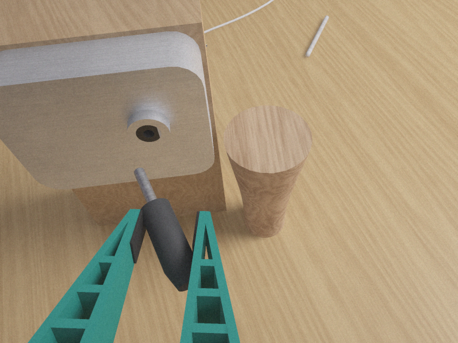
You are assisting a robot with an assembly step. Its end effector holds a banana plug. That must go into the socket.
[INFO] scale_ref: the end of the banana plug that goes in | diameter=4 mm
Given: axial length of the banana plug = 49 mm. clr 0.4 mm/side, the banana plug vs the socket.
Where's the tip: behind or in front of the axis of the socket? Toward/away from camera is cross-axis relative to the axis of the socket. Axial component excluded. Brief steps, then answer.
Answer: Tip at (138, 170), socket at (148, 133)
Gap along the axis ≈ 22.7 mm
Pushed straight in, it lands at (140, 125)
Its miss has a component of 7.6 px toward the viewer
Scale that way ≈ 1.61 px/mm
Offset = 7.6 / 1.61 = 4.7 mm
Answer: In front

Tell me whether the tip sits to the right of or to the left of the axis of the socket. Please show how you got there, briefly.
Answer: Tip at (138, 170), socket at (148, 133)
Gap along the axis ≈ 22.7 mm
Pushed straight in, it lands at (140, 125)
Its miss has a component of 8.6 px to the left
Scale that way ≈ 2.46 px/mm
Offset = 8.6 / 2.46 = 3.5 mm
Answer: Left

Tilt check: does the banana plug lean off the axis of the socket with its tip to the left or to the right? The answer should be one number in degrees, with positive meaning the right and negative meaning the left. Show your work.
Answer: Tip at (138, 170)
30 mm back along its center line: (167, 236)
If it were straight, that would be at (135, 243)
The difference has a component of 31.7 px to the right
At about 3.06 px/mm, that's 31.7 / 3.06 = 10.4 mm
Its back end leans asin(10.4 / 30) = 20° that way, so its tip points to the left
Answer: -20

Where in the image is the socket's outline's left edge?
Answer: (142, 133)

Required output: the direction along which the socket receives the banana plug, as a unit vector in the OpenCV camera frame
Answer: [-0.10, -0.81, 0.58]

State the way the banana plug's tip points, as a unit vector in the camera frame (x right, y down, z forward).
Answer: [-0.44, -0.74, 0.50]

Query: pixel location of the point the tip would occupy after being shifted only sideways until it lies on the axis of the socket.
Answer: (147, 177)
